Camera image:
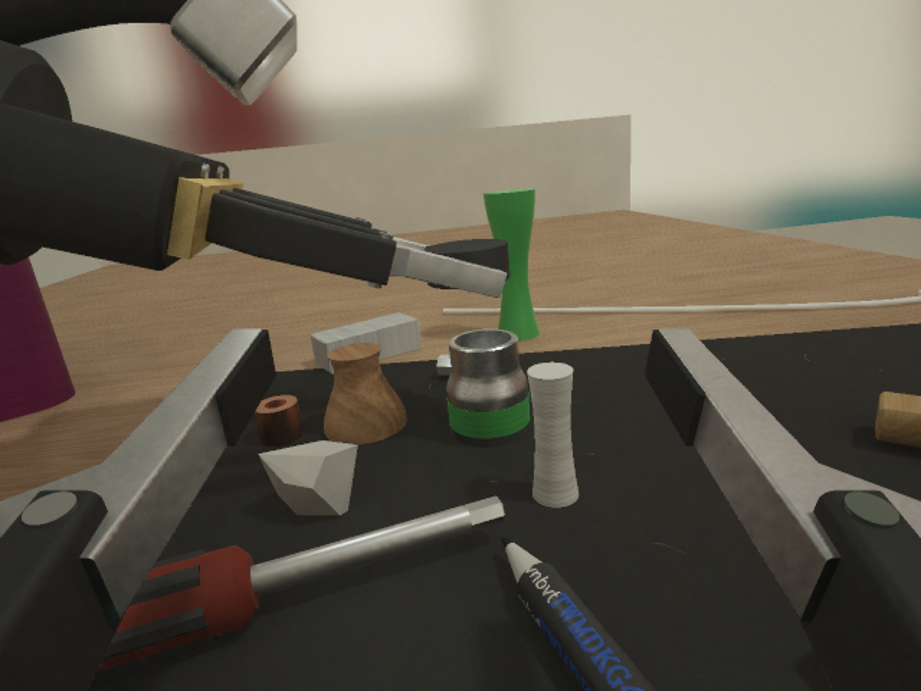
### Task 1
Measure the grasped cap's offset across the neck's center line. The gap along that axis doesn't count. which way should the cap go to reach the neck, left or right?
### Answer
right
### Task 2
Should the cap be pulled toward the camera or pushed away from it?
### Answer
pulled
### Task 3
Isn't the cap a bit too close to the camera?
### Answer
No
